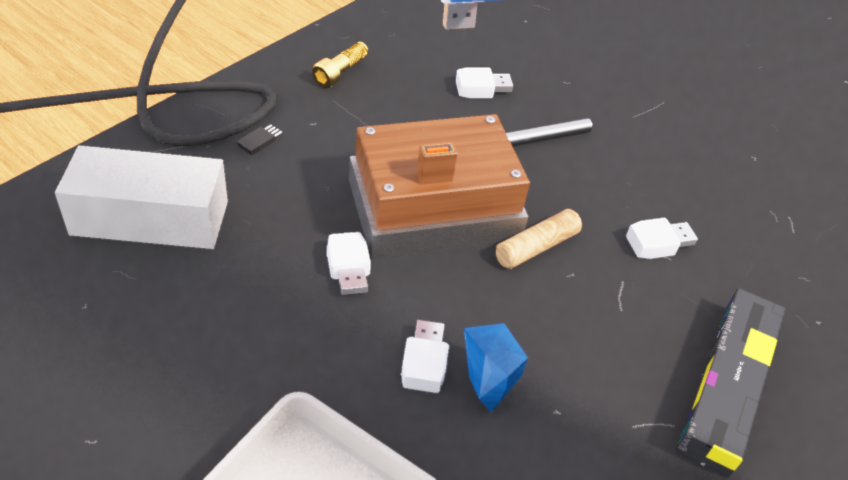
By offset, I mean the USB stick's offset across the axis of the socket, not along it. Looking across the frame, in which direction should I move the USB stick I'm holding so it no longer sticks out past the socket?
To the left.
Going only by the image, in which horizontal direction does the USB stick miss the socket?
Rightward
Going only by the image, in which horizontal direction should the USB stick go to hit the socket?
Leftward
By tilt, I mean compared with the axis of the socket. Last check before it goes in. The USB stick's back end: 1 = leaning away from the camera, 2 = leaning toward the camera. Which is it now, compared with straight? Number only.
1
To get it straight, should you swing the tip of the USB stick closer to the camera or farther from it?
farther
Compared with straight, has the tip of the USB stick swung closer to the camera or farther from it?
closer
